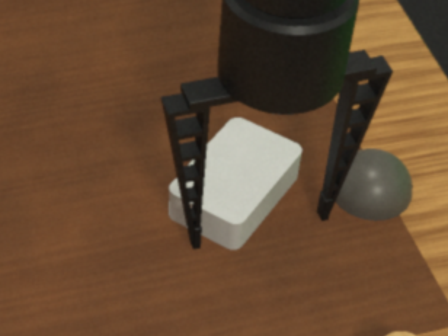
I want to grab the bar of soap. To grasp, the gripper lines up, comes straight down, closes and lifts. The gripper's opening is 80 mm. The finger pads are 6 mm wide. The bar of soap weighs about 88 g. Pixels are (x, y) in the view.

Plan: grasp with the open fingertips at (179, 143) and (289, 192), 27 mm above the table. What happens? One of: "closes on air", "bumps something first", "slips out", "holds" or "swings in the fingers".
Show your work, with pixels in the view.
Way in: clear.
Between the pads: nothing. They close 3 mm short of it.
Answer: closes on air
